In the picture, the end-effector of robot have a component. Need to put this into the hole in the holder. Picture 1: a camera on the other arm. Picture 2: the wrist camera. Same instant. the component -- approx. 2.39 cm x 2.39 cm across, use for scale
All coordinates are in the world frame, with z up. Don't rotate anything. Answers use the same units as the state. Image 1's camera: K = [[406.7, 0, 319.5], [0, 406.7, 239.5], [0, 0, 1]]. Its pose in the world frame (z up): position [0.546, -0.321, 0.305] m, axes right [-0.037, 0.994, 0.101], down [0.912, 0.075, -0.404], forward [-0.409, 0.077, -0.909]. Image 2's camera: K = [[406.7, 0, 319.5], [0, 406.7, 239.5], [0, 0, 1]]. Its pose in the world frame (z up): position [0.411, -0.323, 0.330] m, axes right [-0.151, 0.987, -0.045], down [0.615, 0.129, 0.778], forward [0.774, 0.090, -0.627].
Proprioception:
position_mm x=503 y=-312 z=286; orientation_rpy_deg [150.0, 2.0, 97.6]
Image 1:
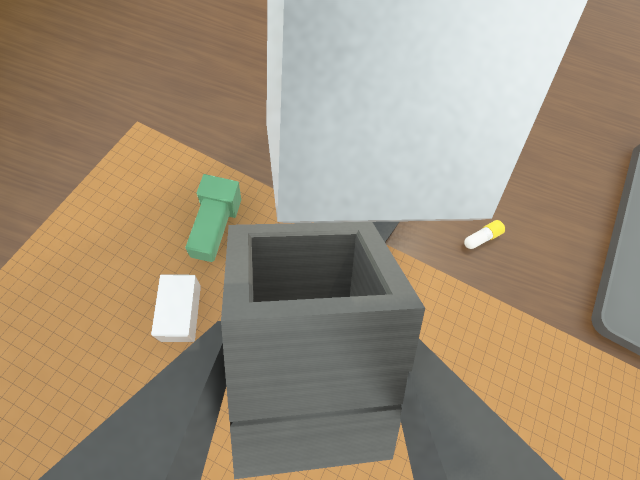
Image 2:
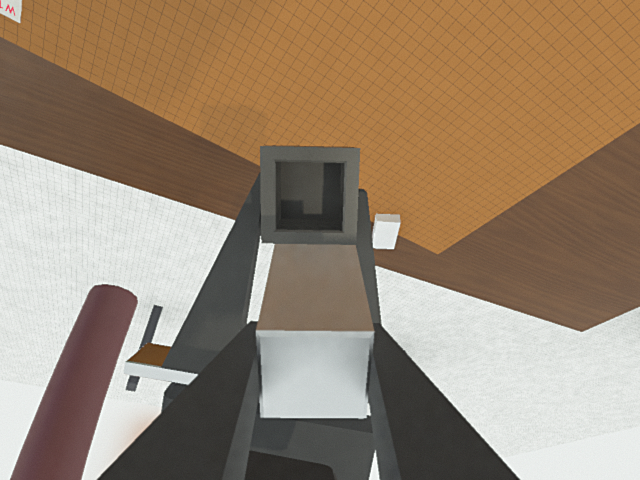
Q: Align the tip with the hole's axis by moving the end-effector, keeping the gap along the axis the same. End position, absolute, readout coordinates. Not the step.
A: x=486 y=-317 z=273
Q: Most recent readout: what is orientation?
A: [150.0, 2.0, 97.6]
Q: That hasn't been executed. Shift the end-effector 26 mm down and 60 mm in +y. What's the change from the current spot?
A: x=0 y=60 z=-26
